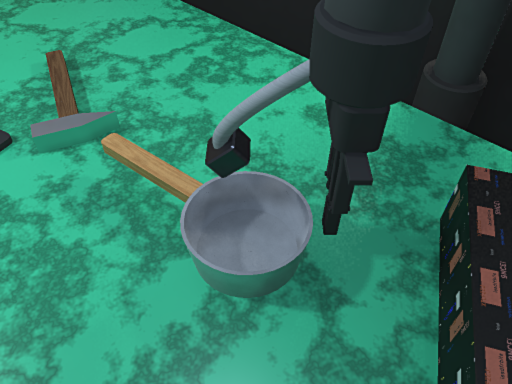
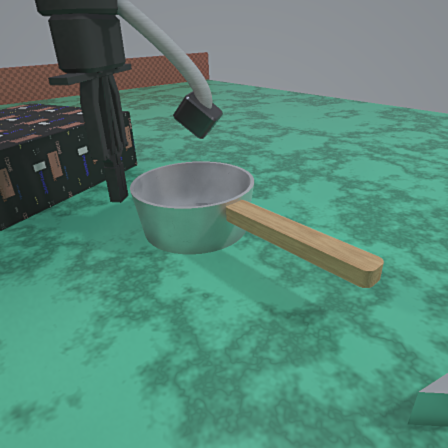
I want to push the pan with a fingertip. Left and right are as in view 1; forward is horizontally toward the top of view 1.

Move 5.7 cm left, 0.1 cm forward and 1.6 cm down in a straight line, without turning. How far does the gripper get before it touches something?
About 1.3 cm
